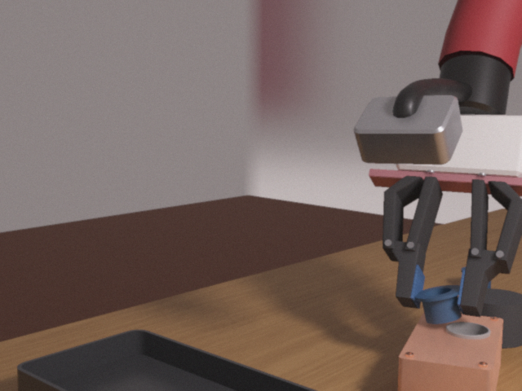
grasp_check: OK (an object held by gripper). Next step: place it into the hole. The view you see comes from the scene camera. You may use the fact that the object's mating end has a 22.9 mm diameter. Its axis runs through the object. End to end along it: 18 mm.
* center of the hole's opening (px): x=468, y=328
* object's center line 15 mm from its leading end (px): x=439, y=295
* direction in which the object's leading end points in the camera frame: [0.22, 0.97, 0.06]
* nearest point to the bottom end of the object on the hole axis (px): x=468, y=324
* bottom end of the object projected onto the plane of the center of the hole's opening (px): x=443, y=322
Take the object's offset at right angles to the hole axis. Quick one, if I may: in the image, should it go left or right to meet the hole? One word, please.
right
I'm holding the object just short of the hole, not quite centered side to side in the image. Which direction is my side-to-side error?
Leftward.
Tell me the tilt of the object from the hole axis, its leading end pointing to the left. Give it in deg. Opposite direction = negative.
-14
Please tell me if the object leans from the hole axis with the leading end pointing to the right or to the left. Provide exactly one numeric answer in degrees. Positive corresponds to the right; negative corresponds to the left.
14
